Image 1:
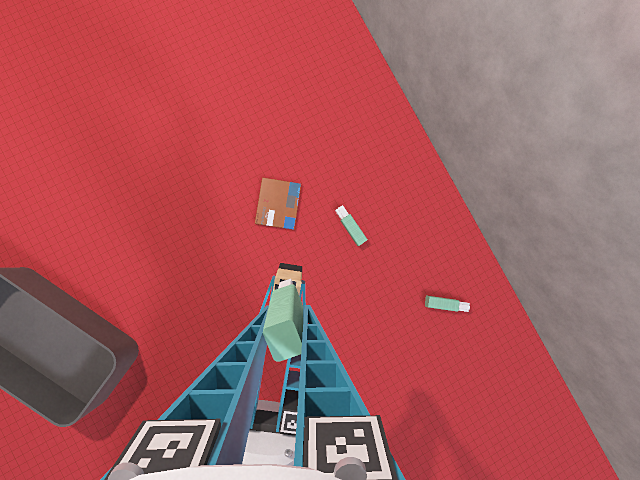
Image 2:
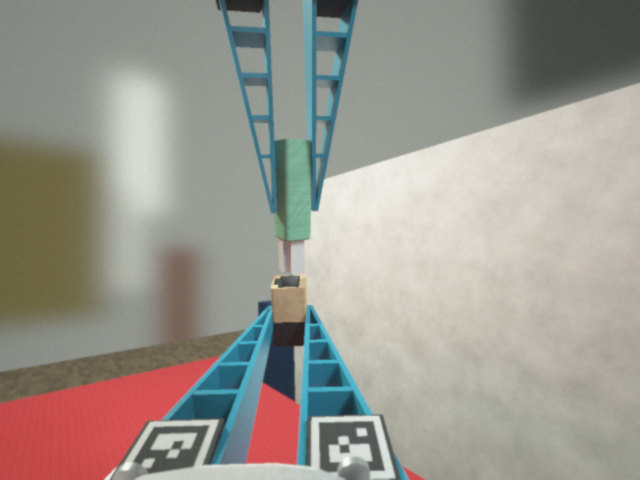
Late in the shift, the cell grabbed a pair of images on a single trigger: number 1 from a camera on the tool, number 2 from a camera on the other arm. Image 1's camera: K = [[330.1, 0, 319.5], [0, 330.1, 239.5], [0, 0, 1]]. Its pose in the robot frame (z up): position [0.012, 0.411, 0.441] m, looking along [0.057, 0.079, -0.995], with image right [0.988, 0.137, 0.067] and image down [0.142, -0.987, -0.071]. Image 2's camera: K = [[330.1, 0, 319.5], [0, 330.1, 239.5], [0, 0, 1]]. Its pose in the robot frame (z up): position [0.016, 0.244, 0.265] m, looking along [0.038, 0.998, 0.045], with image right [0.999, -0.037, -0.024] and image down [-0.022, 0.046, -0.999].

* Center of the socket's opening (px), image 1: [286, 292]
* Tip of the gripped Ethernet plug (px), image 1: [288, 289]
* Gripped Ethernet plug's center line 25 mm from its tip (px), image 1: [287, 308]
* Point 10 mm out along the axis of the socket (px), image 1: [284, 299]
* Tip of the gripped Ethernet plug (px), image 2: [292, 269]
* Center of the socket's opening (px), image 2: [289, 281]
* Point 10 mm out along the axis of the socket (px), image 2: [288, 260]
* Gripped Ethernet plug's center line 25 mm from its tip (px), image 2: [292, 215]
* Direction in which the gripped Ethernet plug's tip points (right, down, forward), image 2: [-0.01, 0.98, 0.22]
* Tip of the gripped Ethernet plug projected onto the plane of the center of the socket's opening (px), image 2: [292, 278]
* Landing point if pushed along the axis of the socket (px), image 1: [289, 286]
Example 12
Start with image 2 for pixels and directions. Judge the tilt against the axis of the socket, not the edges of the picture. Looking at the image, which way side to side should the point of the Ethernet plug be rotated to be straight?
Right
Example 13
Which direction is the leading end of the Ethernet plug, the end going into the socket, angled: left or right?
left
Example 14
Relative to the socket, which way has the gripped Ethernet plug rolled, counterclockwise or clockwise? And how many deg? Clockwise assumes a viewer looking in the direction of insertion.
28.9 degrees counterclockwise
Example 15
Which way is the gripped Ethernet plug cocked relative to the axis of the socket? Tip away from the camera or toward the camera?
Toward
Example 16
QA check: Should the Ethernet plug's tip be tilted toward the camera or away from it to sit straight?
The tip should be tilted 1.7° away from the camera.
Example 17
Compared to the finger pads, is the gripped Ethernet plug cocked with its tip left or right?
Left
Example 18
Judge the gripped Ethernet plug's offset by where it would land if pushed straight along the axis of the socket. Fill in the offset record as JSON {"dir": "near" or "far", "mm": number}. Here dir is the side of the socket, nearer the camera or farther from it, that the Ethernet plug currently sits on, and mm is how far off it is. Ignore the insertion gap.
{"dir": "far", "mm": 3}
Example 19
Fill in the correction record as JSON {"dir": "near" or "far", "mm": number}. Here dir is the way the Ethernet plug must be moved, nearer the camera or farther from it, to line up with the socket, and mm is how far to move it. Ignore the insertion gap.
{"dir": "near", "mm": 3}
